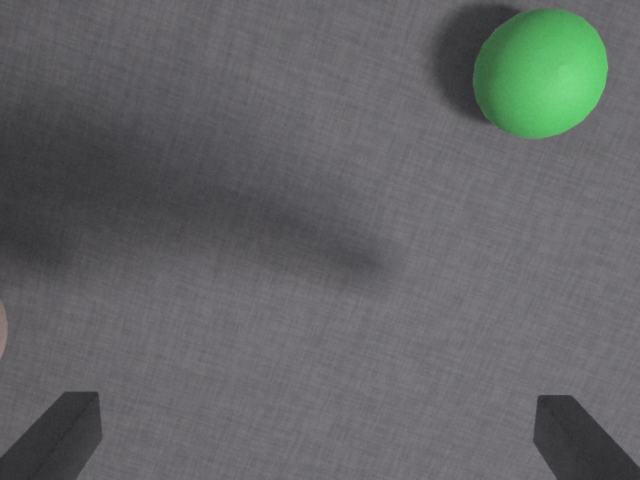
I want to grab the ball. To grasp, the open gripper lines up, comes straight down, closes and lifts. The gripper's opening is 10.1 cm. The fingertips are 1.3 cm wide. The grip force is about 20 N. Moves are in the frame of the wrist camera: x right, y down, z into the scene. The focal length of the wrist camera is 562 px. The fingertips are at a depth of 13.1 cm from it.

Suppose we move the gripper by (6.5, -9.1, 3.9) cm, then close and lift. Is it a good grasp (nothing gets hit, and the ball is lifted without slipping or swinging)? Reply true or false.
true

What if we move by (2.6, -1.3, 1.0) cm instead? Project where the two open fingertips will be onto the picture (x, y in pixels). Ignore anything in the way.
(218, 353) and (622, 356)

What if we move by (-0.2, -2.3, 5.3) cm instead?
(158, 294) and (467, 296)

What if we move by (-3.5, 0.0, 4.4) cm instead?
(42, 371) and (367, 374)

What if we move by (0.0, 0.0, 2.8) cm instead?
(139, 385) and (497, 388)
